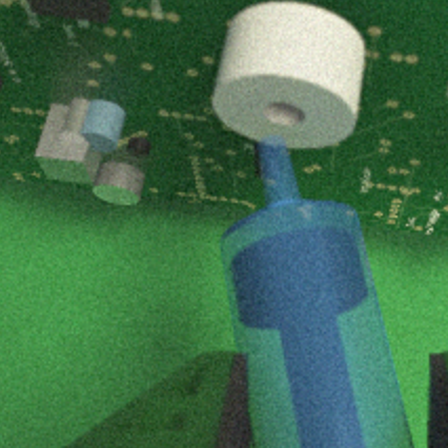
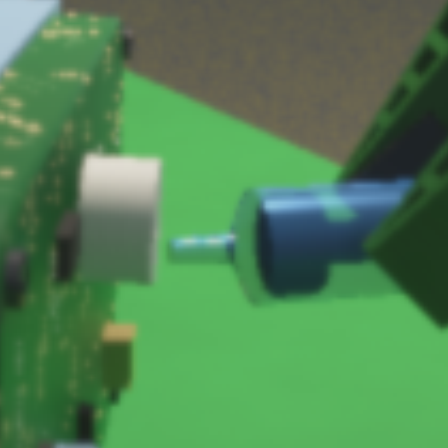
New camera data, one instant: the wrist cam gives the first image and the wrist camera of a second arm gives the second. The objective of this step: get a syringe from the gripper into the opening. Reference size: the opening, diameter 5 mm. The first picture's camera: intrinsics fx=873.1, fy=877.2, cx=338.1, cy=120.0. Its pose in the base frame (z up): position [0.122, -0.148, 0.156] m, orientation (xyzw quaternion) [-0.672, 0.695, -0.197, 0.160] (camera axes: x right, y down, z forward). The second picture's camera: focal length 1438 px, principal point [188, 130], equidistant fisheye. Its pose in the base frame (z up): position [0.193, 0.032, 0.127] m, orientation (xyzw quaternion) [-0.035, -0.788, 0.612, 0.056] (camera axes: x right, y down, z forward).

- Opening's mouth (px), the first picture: [283, 113]
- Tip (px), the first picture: [271, 141]
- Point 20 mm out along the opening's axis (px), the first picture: [254, 279]
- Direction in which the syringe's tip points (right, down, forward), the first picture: [-0.21, -0.86, 0.47]
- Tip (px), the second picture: [170, 252]
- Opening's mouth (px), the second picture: [156, 222]
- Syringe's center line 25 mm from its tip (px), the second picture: [344, 241]
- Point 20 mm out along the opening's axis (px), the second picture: [308, 231]
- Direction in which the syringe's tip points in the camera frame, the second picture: [-0.96, 0.03, -0.29]
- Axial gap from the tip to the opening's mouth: 2 mm
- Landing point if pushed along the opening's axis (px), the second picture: [155, 251]
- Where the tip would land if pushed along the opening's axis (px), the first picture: [273, 127]
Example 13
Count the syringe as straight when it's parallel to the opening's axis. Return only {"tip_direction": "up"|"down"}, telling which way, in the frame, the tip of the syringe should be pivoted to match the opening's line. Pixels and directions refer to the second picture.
{"tip_direction": "up"}
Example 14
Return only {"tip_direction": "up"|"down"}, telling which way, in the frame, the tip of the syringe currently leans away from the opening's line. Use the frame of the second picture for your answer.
{"tip_direction": "down"}
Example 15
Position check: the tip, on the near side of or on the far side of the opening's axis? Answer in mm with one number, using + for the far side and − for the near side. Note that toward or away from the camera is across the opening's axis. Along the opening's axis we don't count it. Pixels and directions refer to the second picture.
0
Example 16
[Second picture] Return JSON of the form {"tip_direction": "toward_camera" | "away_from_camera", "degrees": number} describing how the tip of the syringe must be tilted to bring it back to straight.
{"tip_direction": "away_from_camera", "degrees": 18}
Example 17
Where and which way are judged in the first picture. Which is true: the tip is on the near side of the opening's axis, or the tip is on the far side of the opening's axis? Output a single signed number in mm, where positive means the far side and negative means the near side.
4
